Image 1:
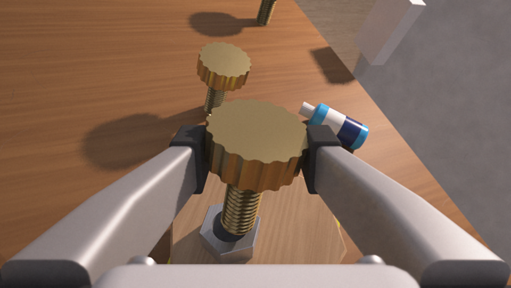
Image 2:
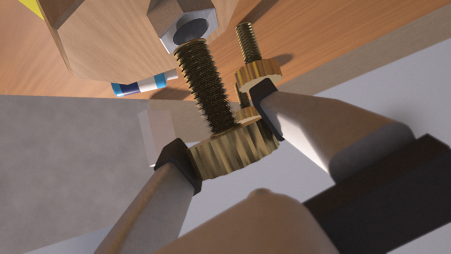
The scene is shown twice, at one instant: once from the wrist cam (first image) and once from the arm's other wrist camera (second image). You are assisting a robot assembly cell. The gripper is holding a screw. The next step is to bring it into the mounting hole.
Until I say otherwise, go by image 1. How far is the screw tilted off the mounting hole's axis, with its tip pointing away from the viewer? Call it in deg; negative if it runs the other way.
-9
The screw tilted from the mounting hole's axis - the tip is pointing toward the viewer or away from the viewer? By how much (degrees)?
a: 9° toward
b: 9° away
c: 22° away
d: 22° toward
a
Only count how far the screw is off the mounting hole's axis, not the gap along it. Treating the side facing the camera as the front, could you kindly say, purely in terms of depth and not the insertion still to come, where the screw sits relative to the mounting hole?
In front of it
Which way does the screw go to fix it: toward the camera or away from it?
Away from the camera, 1 mm.
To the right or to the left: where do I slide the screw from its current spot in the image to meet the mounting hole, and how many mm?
To the left, 3 mm
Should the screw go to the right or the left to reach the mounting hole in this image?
The left
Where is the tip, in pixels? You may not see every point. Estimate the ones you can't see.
(237, 221)
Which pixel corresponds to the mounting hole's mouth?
(230, 225)
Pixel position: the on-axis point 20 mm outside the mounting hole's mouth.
(229, 202)
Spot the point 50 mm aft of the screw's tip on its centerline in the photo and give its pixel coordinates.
(256, 136)
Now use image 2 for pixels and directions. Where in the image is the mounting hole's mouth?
(191, 32)
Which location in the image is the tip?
(189, 45)
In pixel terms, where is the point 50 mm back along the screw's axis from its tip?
(234, 151)
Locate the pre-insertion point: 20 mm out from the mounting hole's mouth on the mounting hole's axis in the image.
(213, 70)
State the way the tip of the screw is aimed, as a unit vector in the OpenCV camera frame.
[-0.40, -0.92, -0.03]
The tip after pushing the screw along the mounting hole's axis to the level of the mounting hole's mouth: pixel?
(183, 36)
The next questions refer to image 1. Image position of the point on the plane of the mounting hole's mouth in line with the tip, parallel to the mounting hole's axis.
(237, 226)
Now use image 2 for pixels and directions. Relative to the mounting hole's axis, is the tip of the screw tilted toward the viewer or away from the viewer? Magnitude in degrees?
toward, 11°
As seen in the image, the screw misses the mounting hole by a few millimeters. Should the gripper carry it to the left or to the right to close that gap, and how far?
To the right, 4 mm
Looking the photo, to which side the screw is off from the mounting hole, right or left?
Left
